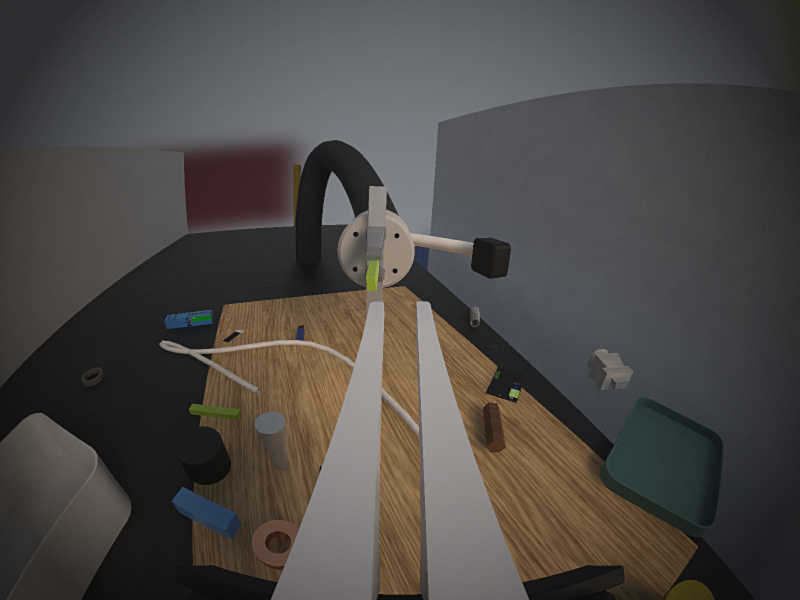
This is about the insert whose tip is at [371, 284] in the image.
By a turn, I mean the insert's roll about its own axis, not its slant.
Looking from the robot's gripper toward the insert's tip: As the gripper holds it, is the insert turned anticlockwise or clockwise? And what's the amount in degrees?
clockwise, 8°
